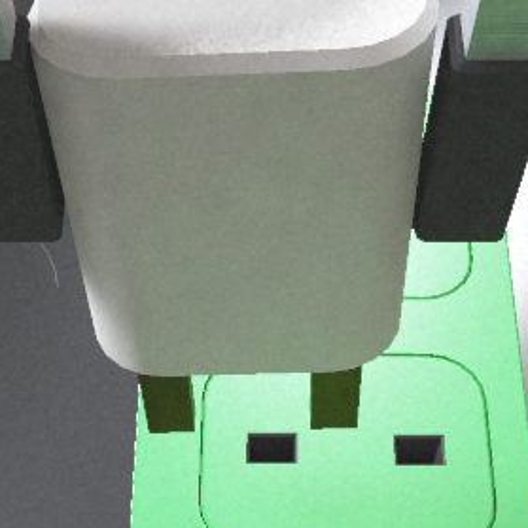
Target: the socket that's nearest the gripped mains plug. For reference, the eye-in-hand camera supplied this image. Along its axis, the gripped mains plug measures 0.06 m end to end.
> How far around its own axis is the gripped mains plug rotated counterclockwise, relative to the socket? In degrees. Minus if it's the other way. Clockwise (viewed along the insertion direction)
1

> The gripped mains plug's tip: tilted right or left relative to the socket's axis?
right

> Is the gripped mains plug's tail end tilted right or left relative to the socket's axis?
left

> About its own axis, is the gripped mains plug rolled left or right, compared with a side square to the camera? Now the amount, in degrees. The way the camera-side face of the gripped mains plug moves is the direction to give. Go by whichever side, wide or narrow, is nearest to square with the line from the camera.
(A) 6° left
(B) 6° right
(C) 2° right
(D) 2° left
D

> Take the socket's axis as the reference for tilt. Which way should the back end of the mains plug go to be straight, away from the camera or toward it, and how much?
Toward the camera, 6 degrees.

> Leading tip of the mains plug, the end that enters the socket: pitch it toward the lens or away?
Away

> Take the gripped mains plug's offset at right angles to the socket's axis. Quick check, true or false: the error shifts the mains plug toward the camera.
True

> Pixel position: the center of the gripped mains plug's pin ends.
(252, 421)

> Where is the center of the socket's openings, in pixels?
(345, 448)

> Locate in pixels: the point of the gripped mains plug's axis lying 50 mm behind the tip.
(235, 96)

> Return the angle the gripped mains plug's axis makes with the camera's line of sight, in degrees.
38°

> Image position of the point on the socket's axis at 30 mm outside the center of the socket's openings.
(367, 322)

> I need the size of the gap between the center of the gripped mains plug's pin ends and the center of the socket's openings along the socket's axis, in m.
0.013 m

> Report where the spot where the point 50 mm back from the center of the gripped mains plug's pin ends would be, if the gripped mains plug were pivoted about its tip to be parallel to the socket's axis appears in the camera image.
(258, 133)

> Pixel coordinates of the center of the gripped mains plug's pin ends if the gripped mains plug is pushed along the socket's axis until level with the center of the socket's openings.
(251, 467)
